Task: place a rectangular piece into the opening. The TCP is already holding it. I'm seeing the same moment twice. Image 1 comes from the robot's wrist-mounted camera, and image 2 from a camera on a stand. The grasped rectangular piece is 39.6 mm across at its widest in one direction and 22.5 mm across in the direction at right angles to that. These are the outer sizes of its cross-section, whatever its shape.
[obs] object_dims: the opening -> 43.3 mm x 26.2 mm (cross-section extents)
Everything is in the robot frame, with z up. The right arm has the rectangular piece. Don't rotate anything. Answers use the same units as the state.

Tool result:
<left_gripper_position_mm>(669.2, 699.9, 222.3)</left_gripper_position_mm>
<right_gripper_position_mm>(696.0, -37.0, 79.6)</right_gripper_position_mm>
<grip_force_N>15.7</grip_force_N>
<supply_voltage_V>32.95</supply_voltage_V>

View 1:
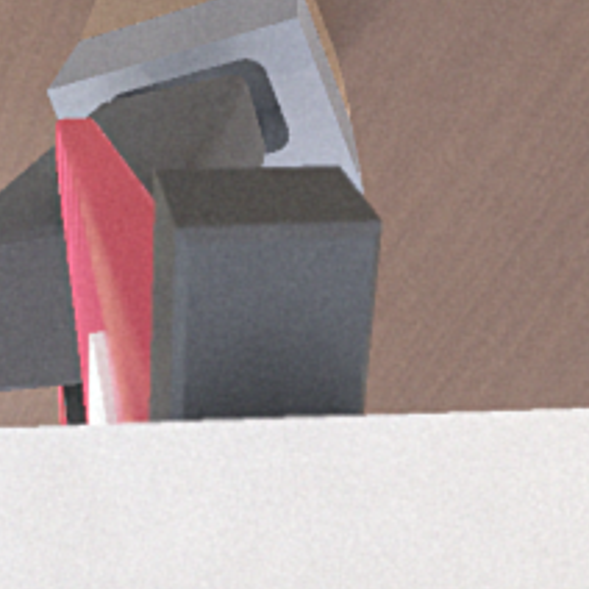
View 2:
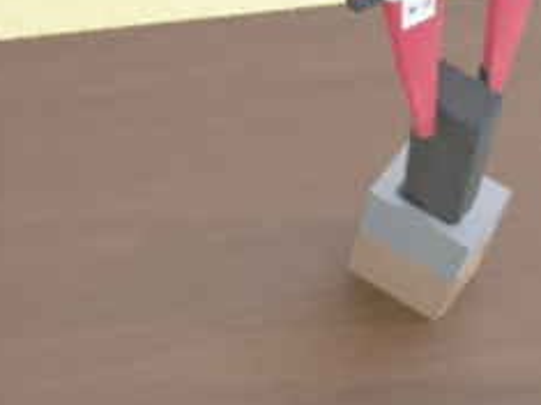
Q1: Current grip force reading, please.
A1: 15.7 N
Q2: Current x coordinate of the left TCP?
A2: 669.2 mm
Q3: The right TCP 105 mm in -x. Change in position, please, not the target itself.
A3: (-105.0, 0.0, 0.0)
